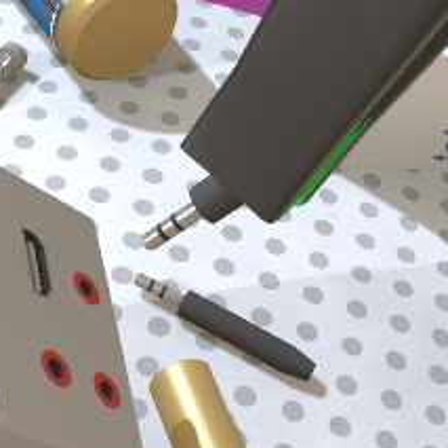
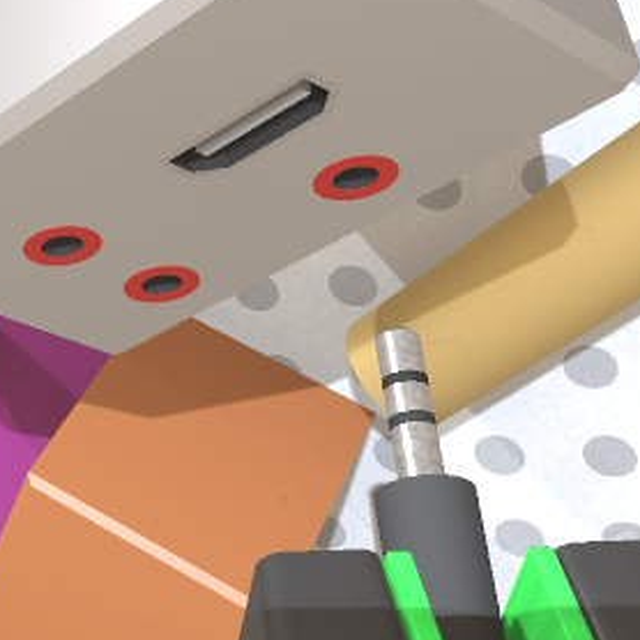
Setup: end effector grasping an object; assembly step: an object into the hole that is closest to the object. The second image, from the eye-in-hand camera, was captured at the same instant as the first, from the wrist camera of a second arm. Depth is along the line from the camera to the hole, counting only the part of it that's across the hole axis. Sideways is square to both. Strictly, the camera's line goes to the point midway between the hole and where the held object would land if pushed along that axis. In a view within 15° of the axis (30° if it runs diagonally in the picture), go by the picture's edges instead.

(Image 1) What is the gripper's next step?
Tilt the object's back end 4 deg away from the camera, pivoting on its tip. Shift the object 0.6 mm down in the image. Then push it straight in.
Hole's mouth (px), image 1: (86, 288)
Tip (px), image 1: (146, 243)
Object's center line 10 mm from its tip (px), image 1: (186, 216)
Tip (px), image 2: (396, 333)
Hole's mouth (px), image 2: (355, 178)
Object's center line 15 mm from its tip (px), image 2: (426, 504)
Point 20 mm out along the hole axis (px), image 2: (406, 384)
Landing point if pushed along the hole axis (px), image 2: (357, 174)
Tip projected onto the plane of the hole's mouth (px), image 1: (84, 285)
